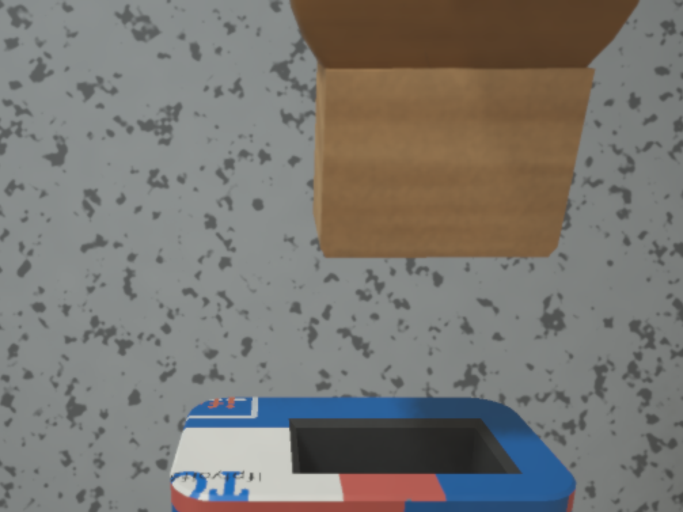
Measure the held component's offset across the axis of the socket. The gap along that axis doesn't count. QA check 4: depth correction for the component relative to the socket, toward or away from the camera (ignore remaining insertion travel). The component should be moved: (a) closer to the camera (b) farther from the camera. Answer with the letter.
b
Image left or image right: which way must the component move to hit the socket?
Image left
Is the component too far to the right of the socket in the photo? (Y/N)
Y
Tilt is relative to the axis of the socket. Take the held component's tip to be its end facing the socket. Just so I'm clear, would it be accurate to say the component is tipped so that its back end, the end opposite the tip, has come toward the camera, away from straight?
Yes
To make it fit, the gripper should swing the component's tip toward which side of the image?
Right
